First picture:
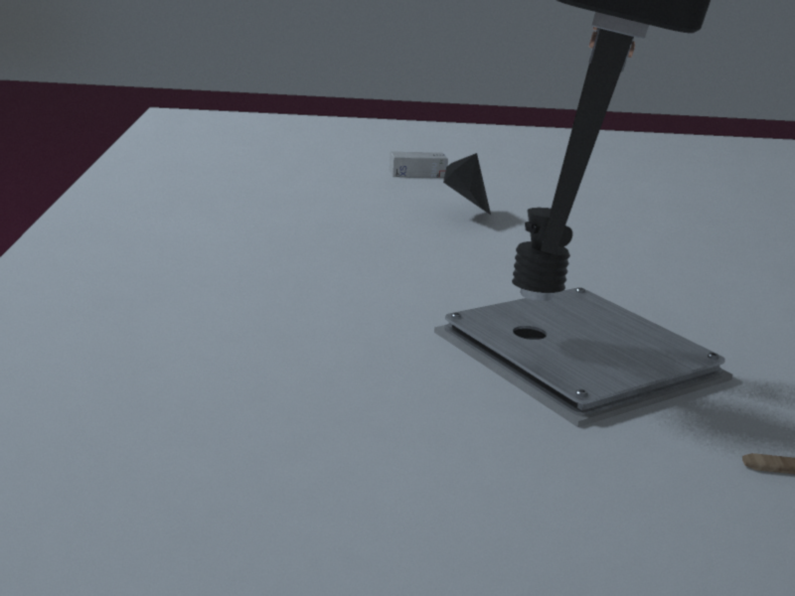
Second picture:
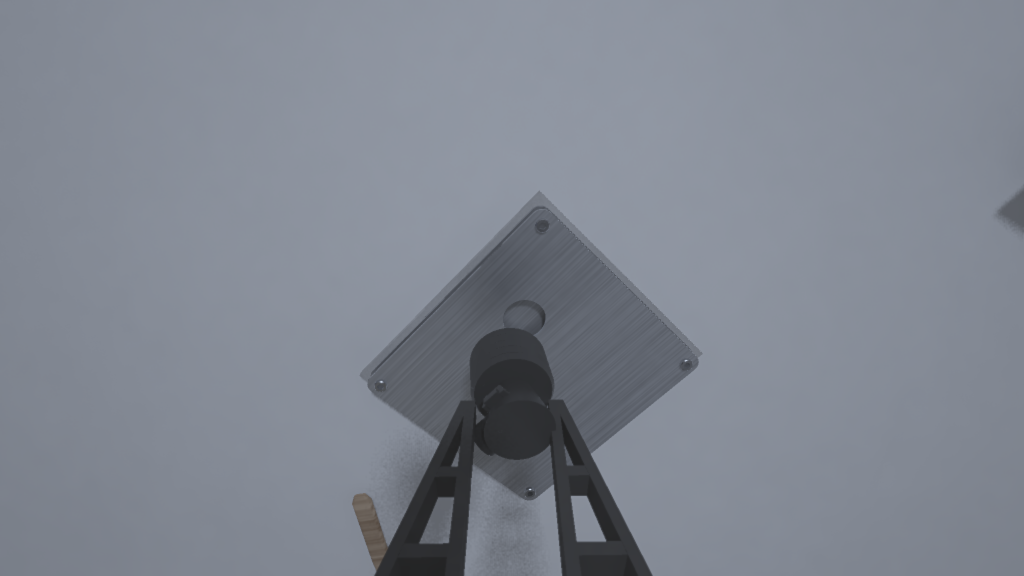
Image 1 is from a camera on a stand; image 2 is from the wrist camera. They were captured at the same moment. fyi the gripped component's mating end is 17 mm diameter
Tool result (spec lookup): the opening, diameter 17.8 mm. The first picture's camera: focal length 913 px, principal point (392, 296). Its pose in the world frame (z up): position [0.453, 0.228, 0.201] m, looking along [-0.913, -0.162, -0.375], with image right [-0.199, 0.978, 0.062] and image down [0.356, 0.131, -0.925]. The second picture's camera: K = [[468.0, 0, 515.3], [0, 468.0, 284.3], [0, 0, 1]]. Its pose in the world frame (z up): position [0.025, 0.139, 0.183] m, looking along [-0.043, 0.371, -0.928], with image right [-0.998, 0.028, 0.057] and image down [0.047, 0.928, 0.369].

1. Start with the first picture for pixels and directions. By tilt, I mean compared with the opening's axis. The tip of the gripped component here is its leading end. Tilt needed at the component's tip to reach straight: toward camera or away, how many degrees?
Away, 3°
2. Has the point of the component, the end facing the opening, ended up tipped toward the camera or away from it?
Toward the camera
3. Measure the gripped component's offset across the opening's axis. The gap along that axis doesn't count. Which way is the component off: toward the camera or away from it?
Toward the camera, 8 mm.
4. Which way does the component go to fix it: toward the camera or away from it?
Away from the camera, 8 mm.
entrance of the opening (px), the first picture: (529, 332)
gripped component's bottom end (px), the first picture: (537, 295)
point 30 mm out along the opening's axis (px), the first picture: (536, 278)
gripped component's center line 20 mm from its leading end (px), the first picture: (542, 257)
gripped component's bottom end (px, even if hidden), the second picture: (506, 353)
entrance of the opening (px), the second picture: (524, 319)
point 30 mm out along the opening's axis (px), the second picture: (530, 357)
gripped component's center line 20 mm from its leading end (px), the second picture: (512, 384)
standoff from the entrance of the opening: 24 mm
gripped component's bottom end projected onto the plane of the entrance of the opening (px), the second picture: (504, 323)
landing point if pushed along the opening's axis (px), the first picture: (531, 339)
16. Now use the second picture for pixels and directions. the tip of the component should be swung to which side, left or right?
right
